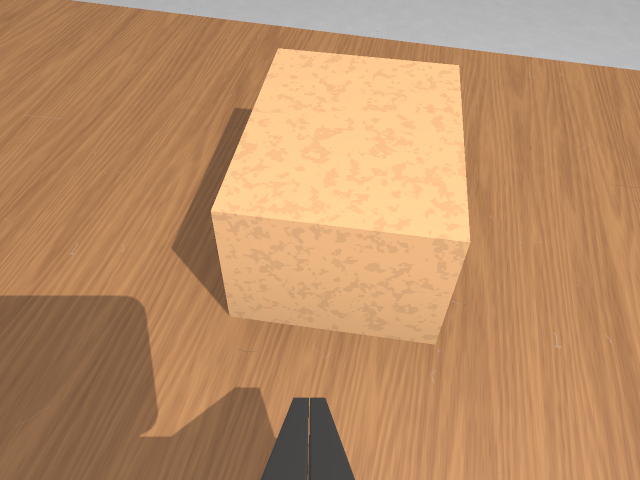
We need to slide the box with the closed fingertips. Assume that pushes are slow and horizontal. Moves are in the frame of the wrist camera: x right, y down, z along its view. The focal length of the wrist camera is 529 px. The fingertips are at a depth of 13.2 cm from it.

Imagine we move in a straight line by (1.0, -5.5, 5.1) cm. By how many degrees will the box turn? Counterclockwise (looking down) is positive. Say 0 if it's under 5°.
0

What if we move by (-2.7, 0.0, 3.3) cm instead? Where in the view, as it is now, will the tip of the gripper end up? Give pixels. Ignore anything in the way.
(223, 389)

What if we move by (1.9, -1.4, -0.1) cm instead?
(386, 369)
